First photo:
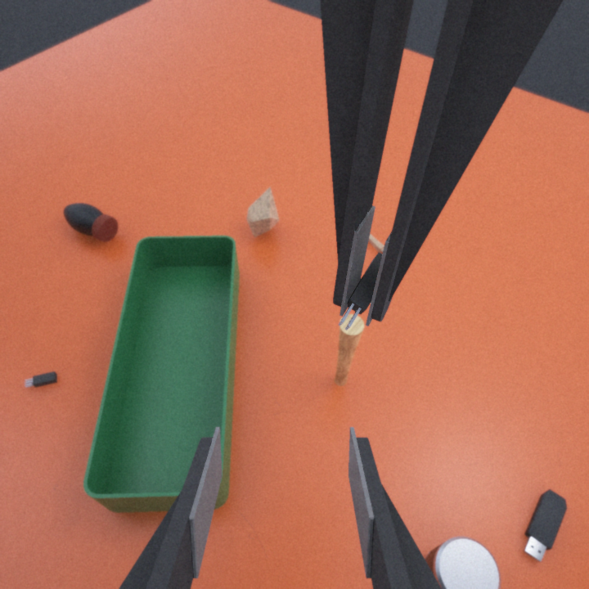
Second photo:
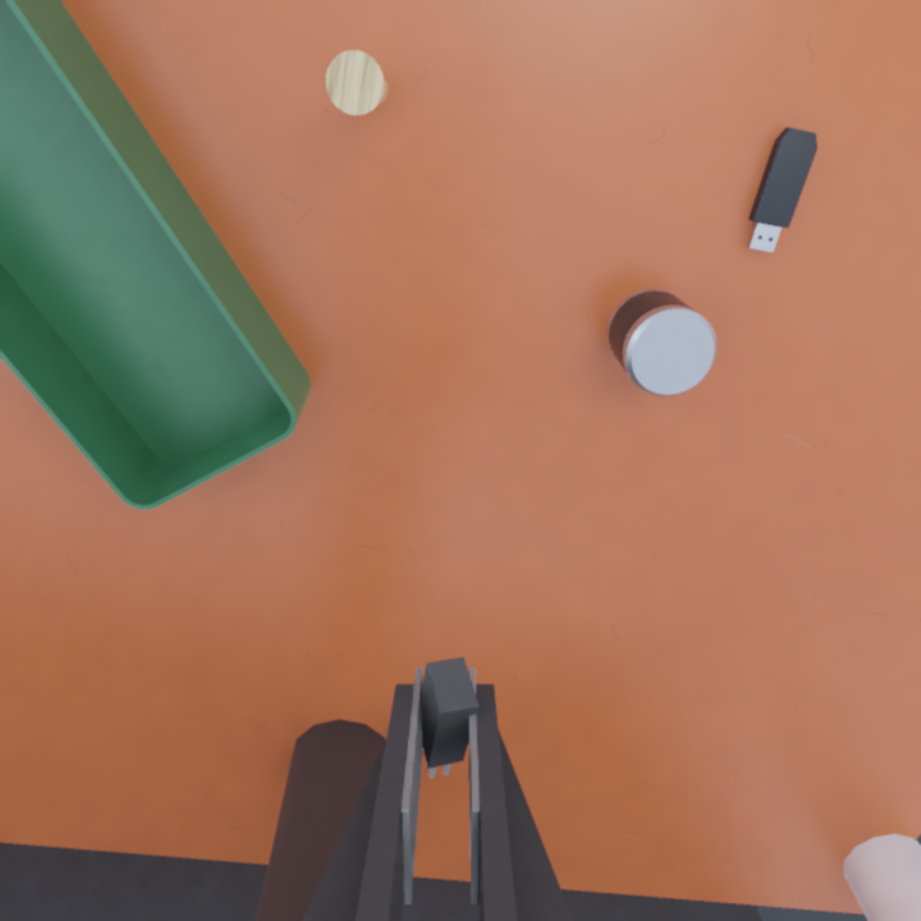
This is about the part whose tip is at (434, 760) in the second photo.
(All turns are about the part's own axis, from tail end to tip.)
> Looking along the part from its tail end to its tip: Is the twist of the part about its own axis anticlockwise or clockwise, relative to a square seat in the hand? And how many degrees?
Anticlockwise, 15°
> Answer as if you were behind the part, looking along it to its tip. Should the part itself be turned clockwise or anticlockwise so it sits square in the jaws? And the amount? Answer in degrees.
Clockwise, 15°
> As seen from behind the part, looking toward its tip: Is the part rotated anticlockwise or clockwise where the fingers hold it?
Anticlockwise
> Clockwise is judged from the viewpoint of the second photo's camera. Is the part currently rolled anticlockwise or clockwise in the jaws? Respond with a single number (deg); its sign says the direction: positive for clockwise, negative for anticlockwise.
-15
